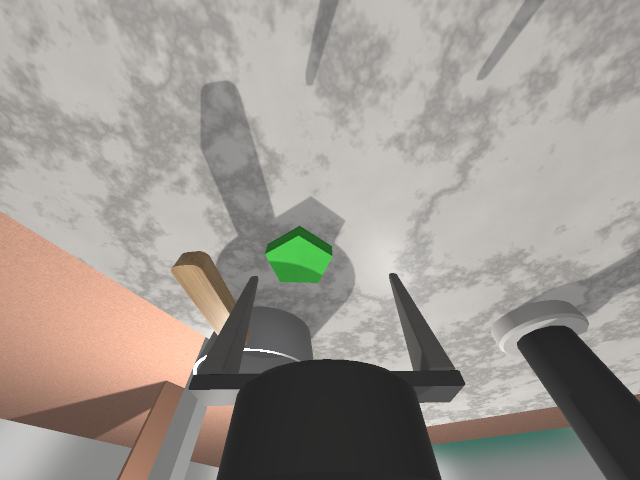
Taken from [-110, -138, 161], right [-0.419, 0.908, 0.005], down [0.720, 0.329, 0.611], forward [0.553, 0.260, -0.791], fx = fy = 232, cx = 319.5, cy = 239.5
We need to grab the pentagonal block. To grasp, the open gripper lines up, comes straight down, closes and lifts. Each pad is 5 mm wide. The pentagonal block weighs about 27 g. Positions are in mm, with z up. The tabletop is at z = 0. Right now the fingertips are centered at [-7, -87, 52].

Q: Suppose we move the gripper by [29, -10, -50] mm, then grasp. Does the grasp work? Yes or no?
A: Yes

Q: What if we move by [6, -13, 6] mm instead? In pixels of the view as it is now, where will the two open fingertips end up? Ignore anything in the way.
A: [235, 285] and [369, 282]

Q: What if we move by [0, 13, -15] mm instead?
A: [279, 268] and [399, 265]
